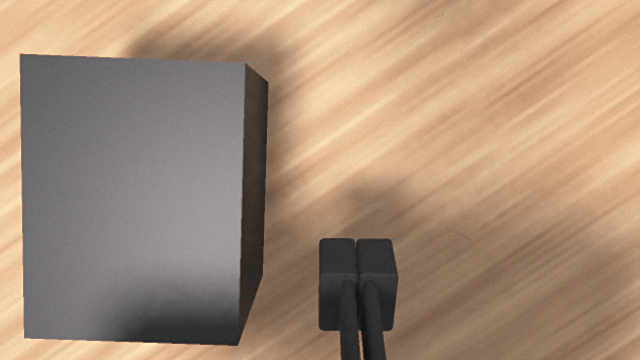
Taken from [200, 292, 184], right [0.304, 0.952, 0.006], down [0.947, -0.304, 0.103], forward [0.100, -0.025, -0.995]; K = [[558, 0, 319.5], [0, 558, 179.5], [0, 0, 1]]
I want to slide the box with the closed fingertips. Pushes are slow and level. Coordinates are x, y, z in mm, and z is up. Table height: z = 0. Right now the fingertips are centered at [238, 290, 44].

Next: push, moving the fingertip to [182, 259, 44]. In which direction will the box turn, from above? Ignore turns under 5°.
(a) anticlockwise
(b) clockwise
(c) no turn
a
